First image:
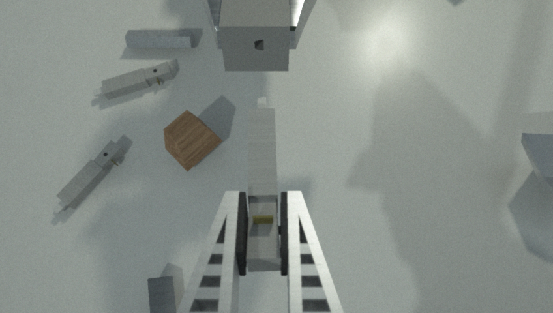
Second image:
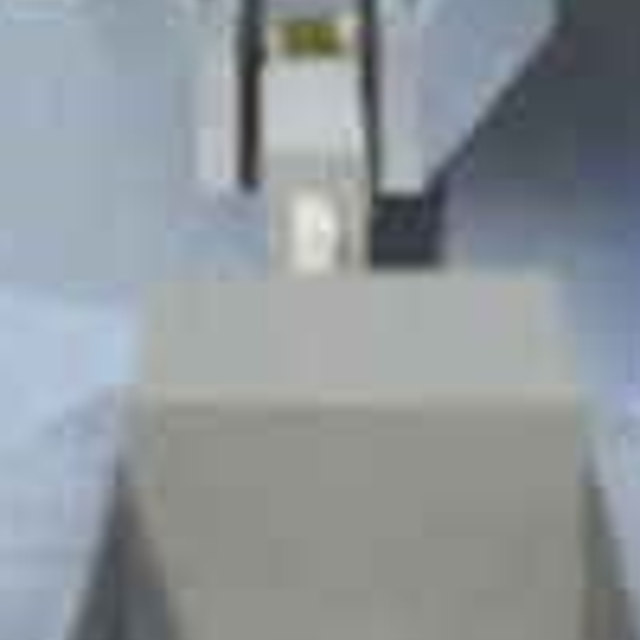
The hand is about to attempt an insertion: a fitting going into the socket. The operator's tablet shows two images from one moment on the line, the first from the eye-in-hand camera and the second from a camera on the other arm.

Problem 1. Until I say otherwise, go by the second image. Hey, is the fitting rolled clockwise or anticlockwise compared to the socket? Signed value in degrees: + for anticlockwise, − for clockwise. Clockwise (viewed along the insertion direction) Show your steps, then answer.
Across its tip, its midline runs from (296, 251) to (333, 251)
Matched to the socket, that would run from (296, 251) to (333, 251)
So it's rolled about 0°
Final answer: 0

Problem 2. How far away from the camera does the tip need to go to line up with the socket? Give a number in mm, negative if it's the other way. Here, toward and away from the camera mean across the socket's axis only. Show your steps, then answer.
The second image: tip at (315, 251), socket at (332, 399)
The first image: tip at (261, 101), socket at (259, 45)
Let g be the gap along the axis, d the offset away from the second image's camera, and s the offset to the right in the second image
s ≈ -1.6 mm
In the second image it looks 11.0 mm out along the axis: 0.36 g - 0.93 d - 0.01 s = 11.0
In the first image it looks 18.0 mm out along the axis: 0.67 g + 0.74 d + 0.07 s = 18.0
Solving: g = 28.1 mm, d = -0.9 mm
Final answer: 0.9

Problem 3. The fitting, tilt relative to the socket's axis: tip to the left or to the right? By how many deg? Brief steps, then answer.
Tip at (315, 251)
50 mm back along its center line: (308, 93)
If it were straight, that would be at (323, 91)
The difference has a component of 14.6 px to the left
At about 10.52 px/mm, that's 14.6 / 10.52 = 1.4 mm
Its back end leans asin(1.4 / 50) = 2° that way, so its tip points to the right
Final answer: Right, 2 deg

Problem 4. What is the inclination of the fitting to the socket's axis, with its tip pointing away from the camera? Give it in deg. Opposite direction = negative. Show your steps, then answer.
Tip at (315, 251)
50 mm back along its center line: (308, 93)
If it were straight, that would be at (323, 91)
The difference has a component of 2.5 px further from the camera
At about 10.21 px/mm, that's 2.5 / 10.21 = 0.2 mm
Its back end leans asin(0.2 / 50) = 0° that way
Final answer: 0

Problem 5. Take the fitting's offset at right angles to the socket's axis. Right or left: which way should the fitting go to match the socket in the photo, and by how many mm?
Right, 1.6 mm

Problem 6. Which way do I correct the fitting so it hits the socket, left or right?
right
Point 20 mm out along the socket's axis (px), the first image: (257, 85)
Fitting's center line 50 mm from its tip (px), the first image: (263, 243)
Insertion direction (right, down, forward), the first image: [0.00, -0.83, 0.55]
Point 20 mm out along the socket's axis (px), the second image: (335, 298)
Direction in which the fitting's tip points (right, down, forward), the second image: [0.03, 0.25, -0.97]
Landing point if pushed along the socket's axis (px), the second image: (308, 384)
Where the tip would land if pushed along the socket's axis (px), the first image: (263, 43)

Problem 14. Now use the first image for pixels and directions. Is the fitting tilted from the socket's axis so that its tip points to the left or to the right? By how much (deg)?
Left, 2 deg

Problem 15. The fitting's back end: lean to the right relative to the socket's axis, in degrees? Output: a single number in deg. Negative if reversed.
2

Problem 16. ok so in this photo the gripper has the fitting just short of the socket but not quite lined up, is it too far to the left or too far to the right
too far to the right

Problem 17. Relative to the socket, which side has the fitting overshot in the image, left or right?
Right
